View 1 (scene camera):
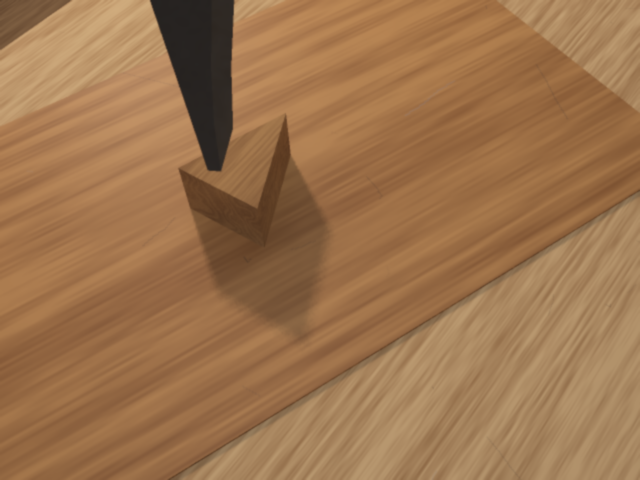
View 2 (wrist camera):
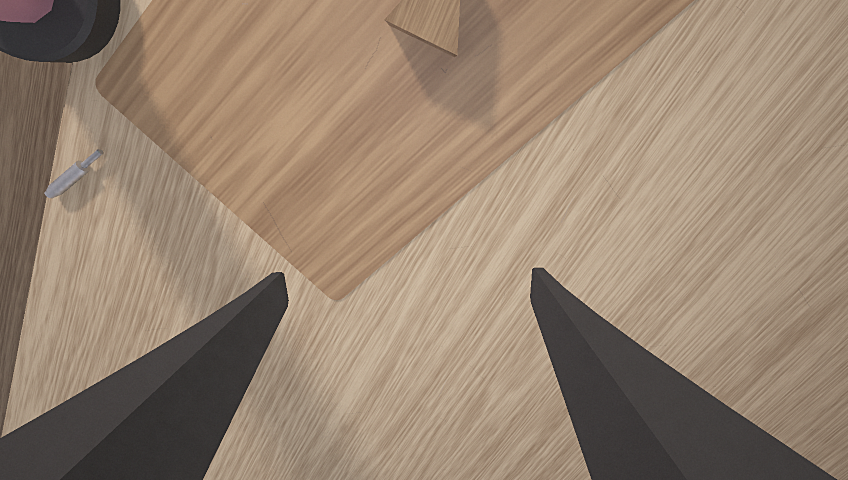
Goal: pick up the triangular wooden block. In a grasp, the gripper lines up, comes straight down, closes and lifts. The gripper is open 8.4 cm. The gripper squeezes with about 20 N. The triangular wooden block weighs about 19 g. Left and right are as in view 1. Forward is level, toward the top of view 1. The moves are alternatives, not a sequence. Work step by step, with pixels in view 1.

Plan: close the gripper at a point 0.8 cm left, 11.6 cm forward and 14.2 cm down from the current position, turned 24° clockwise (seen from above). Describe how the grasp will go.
Open fingertips: [111, 131] and [251, 197]
Their height above the table: 0.9 cm
Way in: a finger hits the triangular wooden block at [257, 163].
Answer: A finger hits the triangular wooden block on the way in.

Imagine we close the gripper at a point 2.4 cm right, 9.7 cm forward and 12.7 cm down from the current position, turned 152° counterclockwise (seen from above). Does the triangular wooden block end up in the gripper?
Open fingertips: [168, 135] and [314, 214]
Their height above the table: 2.3 cm
Way in: clear.
The fingers overlap it by 0.6 cm from their tips.
Width at the pads: 3.6 cm
Once gripped, the pads press on it about 25° from head-on.
Weight: about 19 g
Center of mass: [245, 182], 0.2 cm horizontally from the middle of where it's gripped
The pads can hold that.
Answer: Yes
